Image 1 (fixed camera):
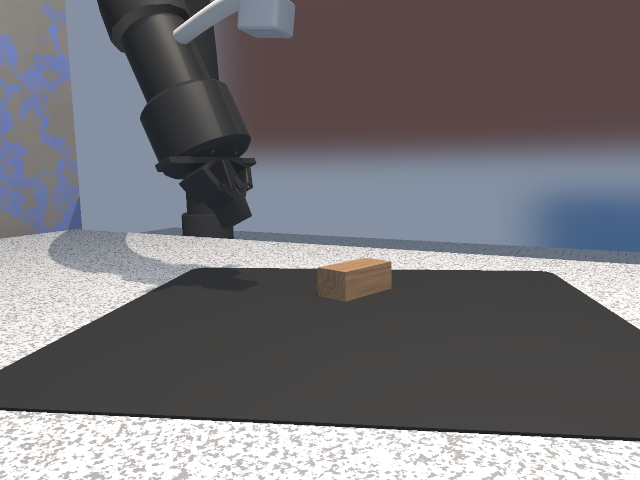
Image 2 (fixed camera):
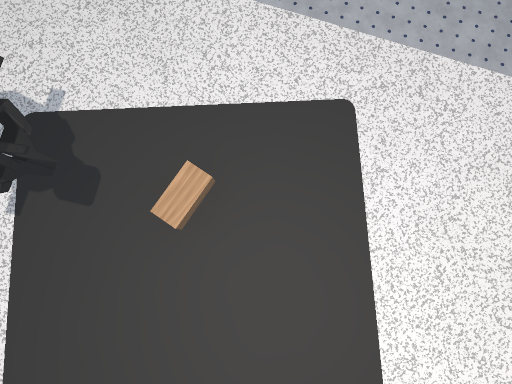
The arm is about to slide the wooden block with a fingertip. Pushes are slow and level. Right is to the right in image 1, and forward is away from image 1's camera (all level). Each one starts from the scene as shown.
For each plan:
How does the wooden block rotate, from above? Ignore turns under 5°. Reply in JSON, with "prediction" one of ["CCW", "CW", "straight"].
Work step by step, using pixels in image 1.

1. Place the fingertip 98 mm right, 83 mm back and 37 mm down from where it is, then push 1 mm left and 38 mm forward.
Center of mass: (355, 278)
Path: (362, 286) to (357, 275)
The line of the push goes through the center of mass.
The fingertip meets that side 45° from head-on, so it slides along it, and the force ends up left of the center of mass.
That turns it clockwise.
Answer: {"prediction": "CW"}

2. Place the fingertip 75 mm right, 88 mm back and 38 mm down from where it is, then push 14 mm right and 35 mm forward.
Center of mass: (355, 278)
Path: (329, 290) to (347, 279)
The line of the push goes through the center of mass.
That leaves almost no lever to turn it.
Answer: {"prediction": "straight"}

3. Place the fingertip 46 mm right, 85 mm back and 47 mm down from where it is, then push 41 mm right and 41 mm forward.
Center of mass: (355, 278)
Path: (287, 301) to (344, 287)
The line of the push goes through the center of mass.
That leaves almost no lever to turn it.
Answer: {"prediction": "straight"}
